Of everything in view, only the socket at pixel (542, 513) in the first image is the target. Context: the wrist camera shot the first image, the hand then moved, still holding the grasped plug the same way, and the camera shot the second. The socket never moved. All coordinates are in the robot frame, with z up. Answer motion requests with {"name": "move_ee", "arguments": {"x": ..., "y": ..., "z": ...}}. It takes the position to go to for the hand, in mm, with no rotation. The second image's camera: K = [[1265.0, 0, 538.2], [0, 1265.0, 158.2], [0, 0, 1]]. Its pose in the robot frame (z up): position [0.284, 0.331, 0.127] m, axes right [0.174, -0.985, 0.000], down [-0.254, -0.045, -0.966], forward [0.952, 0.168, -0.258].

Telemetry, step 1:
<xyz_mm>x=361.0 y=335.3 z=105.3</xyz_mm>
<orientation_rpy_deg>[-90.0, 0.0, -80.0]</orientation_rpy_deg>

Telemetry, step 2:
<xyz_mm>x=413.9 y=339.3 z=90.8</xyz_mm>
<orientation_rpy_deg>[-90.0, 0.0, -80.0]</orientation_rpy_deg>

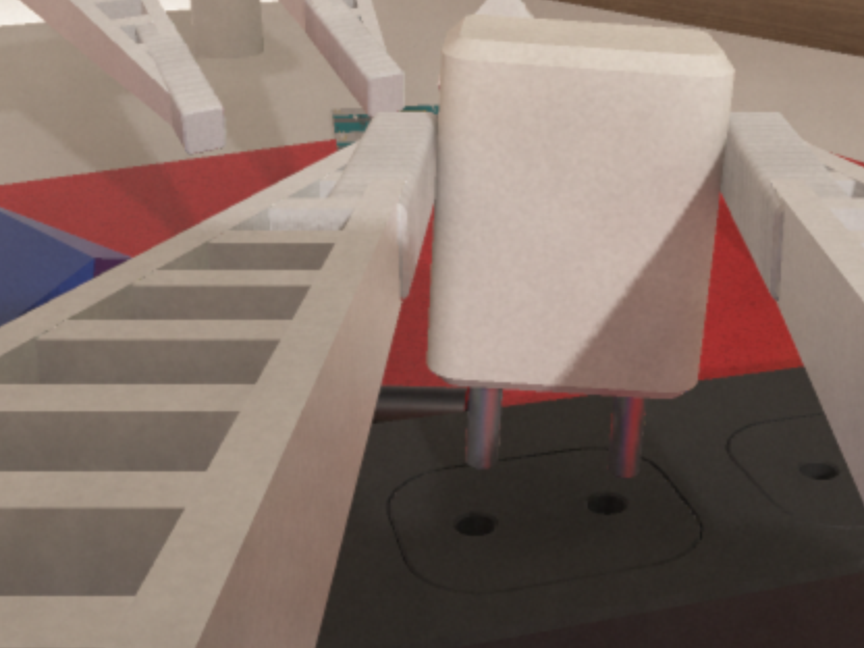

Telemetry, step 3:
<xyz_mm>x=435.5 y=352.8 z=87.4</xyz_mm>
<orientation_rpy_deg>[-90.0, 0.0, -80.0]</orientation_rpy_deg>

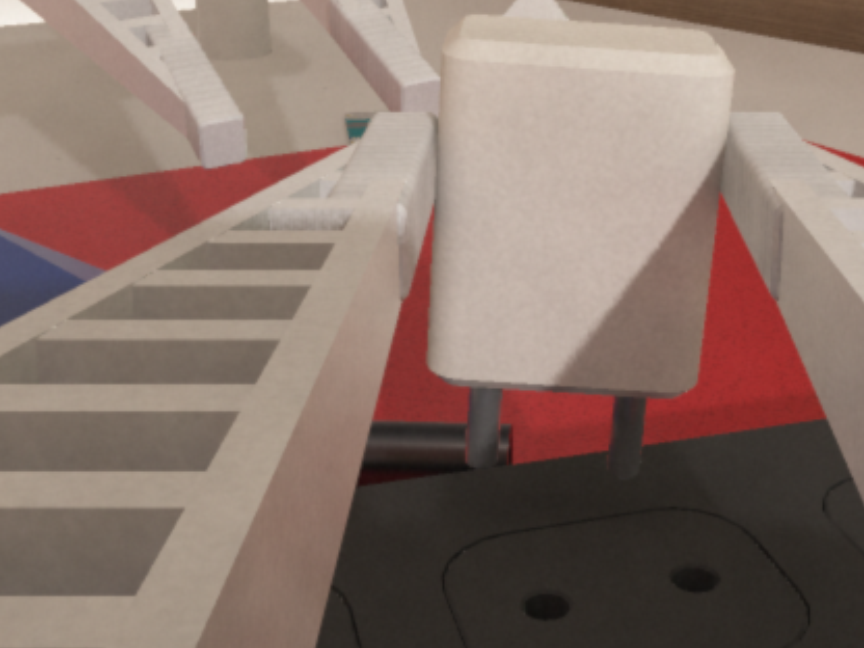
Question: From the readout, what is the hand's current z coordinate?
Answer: 87.4 mm
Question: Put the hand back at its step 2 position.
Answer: {"name": "move_ee", "arguments": {"x": 413.9, "y": 339.3, "z": 90.8}}
